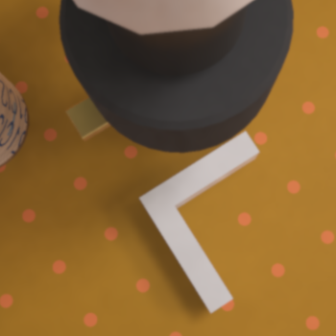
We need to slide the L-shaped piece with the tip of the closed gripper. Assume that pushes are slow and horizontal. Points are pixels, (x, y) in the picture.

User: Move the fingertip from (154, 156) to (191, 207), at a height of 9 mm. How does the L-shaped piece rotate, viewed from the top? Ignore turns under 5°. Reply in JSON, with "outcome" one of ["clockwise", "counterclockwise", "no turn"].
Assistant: {"outcome": "no turn"}
